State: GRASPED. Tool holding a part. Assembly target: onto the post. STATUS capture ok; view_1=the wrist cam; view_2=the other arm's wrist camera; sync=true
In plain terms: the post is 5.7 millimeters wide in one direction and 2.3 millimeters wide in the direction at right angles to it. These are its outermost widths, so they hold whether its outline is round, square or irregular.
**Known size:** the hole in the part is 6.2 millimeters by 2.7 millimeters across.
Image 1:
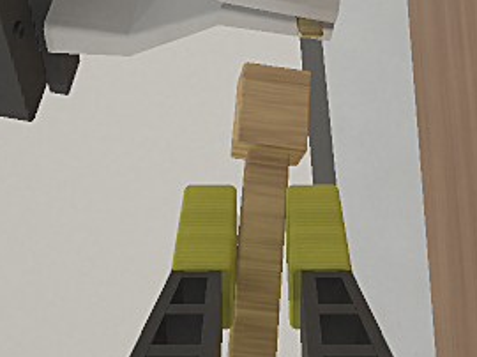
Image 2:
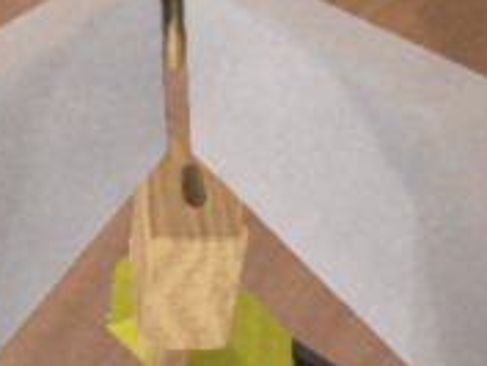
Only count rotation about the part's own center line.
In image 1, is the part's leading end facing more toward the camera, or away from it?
Away

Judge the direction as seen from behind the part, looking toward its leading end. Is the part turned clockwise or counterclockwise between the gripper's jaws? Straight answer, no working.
Clockwise
